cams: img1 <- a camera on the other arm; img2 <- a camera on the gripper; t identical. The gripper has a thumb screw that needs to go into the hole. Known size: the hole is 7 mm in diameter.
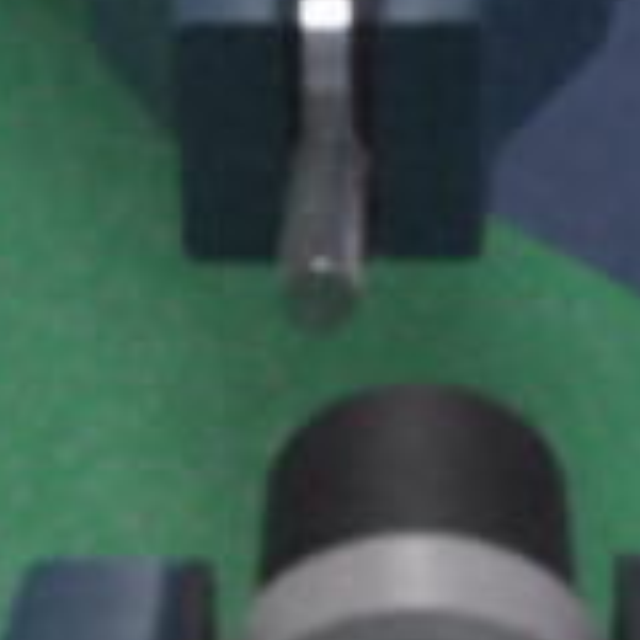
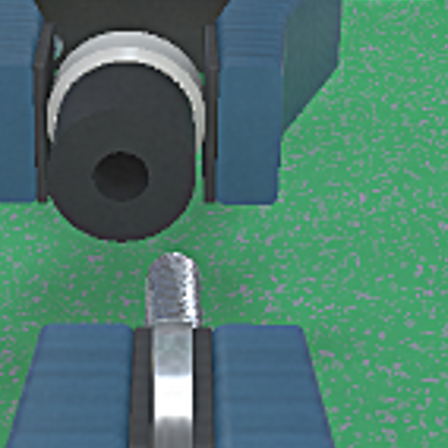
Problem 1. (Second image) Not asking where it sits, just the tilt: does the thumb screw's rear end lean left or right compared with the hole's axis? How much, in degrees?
0°
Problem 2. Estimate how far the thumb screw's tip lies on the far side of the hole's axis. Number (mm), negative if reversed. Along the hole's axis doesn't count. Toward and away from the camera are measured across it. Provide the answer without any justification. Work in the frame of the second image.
-0.5
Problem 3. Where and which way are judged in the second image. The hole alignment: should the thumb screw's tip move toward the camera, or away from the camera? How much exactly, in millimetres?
0.5 mm away
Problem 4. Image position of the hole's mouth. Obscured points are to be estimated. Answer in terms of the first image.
[416, 509]
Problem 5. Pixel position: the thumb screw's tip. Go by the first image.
[319, 299]
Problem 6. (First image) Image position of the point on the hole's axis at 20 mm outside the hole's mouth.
[415, 331]
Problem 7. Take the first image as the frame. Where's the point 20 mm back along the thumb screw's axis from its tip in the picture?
[328, 163]
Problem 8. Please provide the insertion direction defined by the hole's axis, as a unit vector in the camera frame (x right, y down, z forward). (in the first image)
[0.01, 0.44, -0.90]
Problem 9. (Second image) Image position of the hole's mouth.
[121, 176]
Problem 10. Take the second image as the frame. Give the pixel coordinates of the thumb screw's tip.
[173, 275]
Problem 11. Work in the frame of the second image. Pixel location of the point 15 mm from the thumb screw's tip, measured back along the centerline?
[172, 354]
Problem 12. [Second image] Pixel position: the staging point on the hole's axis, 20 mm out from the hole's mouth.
[113, 258]
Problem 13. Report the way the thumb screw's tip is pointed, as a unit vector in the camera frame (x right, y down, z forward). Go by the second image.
[-0.03, -0.35, 0.93]
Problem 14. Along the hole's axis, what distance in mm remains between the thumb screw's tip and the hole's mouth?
23.9 mm
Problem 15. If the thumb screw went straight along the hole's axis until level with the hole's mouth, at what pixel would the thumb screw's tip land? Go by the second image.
[174, 175]
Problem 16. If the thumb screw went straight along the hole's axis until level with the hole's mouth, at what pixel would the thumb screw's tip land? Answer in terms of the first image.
[306, 507]
